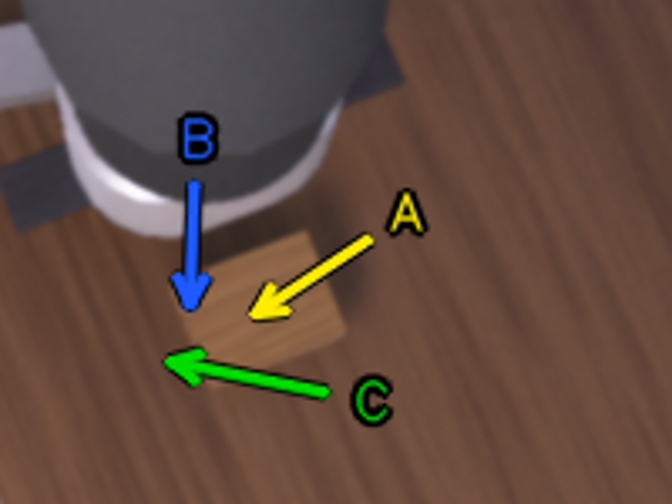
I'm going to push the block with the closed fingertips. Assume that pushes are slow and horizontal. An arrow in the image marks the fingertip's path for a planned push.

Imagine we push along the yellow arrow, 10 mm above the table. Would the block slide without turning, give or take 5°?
Yes.
